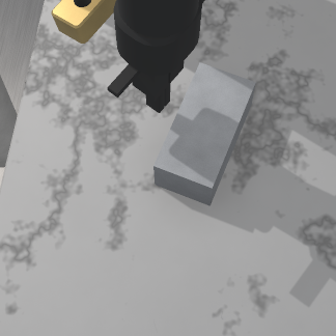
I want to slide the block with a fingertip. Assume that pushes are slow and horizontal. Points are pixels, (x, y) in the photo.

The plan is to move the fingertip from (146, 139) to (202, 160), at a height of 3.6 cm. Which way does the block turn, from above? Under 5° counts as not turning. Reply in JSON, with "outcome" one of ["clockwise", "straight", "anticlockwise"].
{"outcome": "anticlockwise"}
